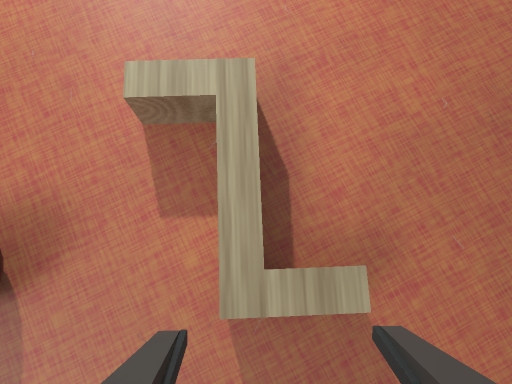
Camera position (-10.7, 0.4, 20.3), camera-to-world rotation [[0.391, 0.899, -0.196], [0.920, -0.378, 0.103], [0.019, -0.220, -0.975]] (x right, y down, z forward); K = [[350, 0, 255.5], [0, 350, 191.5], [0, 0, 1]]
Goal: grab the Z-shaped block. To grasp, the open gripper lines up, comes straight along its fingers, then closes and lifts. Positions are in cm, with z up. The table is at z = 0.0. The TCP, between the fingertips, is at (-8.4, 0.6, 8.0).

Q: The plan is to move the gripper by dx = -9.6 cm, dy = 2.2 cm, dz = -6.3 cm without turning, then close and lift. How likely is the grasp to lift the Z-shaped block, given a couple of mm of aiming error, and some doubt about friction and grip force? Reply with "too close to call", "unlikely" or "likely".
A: likely

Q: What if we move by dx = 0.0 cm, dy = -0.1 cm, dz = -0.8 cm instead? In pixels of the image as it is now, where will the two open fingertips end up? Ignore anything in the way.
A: (188, 333) and (361, 329)

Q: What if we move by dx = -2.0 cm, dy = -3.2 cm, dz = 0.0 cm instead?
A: (73, 316) and (258, 312)

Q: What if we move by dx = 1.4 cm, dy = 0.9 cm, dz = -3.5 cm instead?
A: (233, 345) and (376, 341)

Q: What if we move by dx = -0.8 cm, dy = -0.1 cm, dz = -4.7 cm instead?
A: (197, 302) and (328, 300)

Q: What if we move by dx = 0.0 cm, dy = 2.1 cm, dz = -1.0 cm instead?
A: (246, 306) and (413, 303)
